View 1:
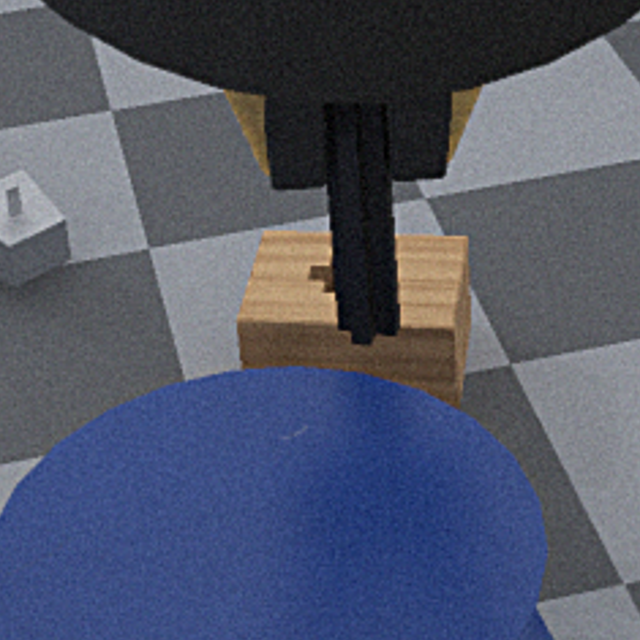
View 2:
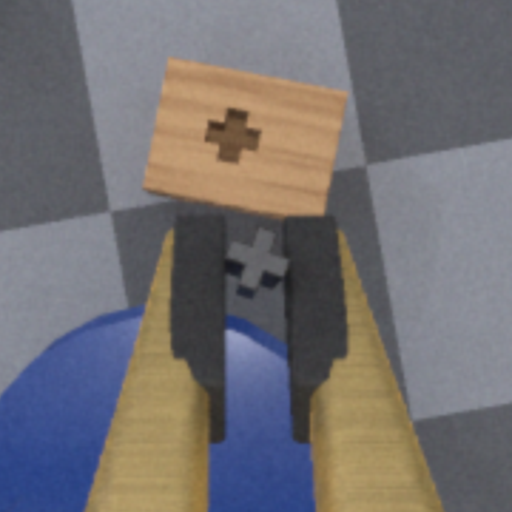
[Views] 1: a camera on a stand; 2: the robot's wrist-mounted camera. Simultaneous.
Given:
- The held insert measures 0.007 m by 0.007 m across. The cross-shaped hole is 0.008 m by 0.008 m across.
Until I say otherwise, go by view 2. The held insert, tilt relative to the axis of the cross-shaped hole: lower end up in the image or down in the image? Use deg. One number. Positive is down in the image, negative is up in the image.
2.4
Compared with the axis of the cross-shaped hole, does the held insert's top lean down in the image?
No
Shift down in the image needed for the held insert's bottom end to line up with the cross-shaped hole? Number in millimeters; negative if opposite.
-20
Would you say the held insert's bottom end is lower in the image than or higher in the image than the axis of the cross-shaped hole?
Lower
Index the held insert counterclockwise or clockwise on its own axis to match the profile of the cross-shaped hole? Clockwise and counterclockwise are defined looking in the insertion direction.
Counterclockwise
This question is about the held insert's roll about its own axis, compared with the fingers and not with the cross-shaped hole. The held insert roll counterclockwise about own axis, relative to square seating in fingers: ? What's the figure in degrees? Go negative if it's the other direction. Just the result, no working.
-19.2
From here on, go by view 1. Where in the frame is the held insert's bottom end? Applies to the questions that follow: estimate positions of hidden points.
(369, 329)
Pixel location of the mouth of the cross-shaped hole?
(339, 274)
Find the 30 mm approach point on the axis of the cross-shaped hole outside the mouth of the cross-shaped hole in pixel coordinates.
(323, 70)
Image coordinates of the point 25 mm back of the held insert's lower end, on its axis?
(356, 142)
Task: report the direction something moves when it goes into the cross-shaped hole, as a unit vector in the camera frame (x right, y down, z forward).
[0.08, 0.89, 0.44]
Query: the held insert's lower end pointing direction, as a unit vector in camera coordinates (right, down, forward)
[0.08, 0.91, 0.40]
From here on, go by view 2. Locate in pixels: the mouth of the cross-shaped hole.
(232, 135)
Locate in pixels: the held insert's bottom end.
(252, 274)
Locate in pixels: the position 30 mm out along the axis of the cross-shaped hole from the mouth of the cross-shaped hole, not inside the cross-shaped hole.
(231, 109)
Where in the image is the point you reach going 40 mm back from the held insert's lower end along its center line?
(257, 259)
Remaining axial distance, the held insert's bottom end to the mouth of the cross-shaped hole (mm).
6 mm
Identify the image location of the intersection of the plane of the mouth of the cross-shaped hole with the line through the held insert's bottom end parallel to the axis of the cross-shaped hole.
(251, 274)
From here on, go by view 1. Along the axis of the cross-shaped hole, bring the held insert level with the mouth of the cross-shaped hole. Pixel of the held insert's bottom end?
(372, 371)
